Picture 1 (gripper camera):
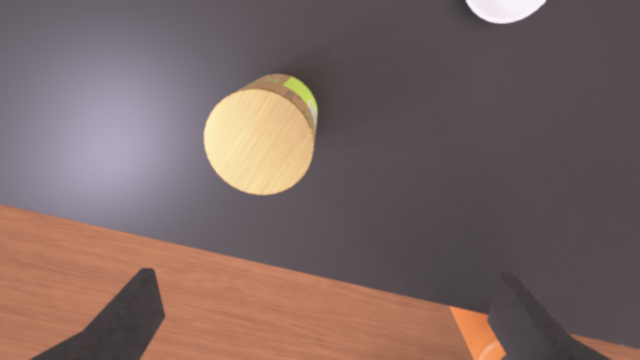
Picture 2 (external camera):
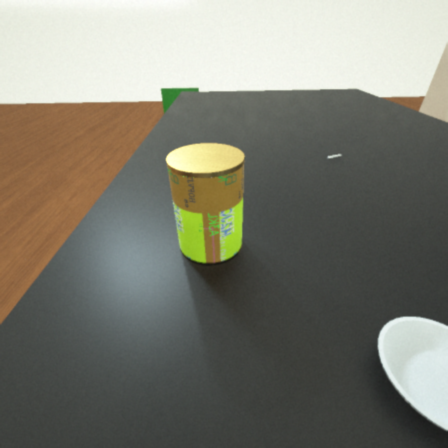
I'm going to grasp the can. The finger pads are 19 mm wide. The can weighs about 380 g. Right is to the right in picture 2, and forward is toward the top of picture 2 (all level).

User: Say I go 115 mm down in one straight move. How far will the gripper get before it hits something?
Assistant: All the way
